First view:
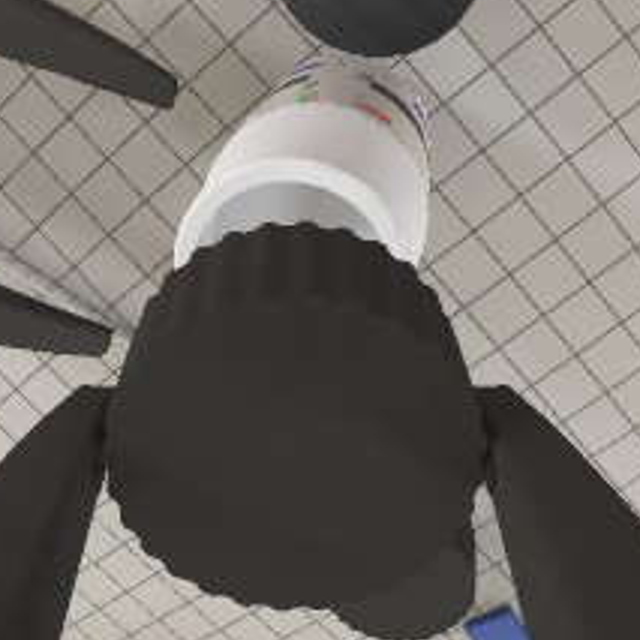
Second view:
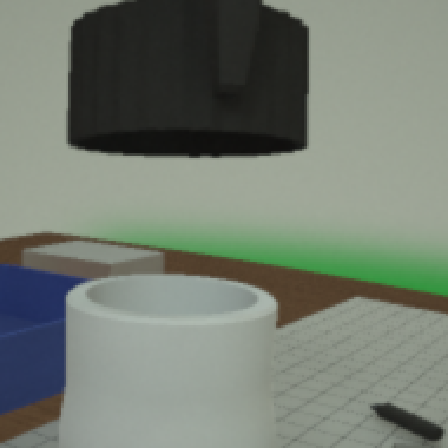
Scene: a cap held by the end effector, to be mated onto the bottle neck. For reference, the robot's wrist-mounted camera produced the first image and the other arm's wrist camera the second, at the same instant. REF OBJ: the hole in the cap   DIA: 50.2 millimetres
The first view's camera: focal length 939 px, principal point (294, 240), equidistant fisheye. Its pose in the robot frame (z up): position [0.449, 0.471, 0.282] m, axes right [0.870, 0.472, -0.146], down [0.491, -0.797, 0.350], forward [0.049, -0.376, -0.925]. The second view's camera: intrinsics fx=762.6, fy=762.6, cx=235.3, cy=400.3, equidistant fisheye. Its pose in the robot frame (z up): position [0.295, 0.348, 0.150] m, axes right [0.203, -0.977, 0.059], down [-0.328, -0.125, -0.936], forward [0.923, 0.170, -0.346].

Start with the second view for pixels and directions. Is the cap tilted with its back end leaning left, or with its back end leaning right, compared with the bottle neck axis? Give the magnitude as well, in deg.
left, 2°
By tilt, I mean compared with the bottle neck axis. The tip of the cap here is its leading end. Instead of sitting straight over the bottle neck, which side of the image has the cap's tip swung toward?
Right
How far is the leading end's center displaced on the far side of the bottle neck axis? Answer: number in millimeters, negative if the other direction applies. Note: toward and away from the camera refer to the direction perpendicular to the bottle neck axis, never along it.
+6.4
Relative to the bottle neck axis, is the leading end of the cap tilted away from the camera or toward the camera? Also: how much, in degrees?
toward, 8°
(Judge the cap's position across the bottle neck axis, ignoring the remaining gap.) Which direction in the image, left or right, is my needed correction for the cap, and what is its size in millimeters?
Left, 2.0 mm
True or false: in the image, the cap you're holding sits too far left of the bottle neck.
False
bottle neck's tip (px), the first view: (290, 277)
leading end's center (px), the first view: (294, 376)
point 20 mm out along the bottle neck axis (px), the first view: (273, 320)
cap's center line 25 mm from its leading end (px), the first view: (294, 460)
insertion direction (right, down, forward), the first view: [0.15, -0.35, 0.93]
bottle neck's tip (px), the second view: (172, 293)
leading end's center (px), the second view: (187, 145)
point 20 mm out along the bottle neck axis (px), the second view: (175, 207)
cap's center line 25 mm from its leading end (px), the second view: (189, 41)
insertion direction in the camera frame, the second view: [-0.06, 0.94, 0.35]
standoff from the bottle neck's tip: 34.1 mm
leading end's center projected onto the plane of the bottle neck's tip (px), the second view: (180, 288)
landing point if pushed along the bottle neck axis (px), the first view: (319, 294)
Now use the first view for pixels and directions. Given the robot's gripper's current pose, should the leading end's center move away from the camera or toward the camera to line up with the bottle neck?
toward
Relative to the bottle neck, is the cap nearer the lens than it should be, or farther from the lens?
Farther
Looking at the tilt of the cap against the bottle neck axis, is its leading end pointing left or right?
left
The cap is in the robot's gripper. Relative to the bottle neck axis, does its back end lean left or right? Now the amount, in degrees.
right, 8°
